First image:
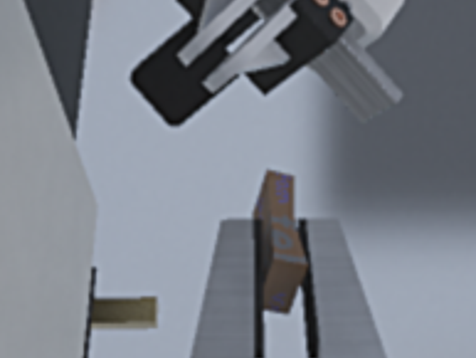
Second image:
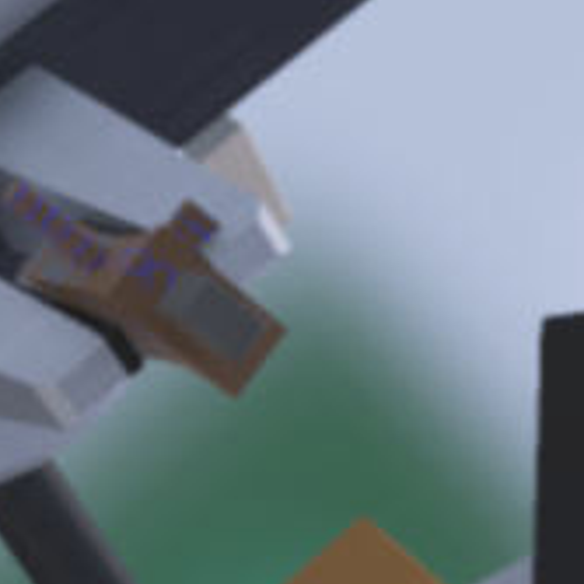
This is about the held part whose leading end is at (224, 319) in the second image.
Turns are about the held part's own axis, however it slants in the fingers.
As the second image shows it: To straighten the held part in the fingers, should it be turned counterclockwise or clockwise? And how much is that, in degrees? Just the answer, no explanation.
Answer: clockwise, 15°
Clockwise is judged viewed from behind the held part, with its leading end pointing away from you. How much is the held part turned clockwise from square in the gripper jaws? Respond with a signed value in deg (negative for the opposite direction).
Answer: 15
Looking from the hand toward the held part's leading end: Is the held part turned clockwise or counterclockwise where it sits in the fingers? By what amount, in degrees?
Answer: clockwise, 15°
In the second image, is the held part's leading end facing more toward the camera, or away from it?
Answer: toward
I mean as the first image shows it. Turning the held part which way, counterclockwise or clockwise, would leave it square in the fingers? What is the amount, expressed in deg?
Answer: counterclockwise, 15°
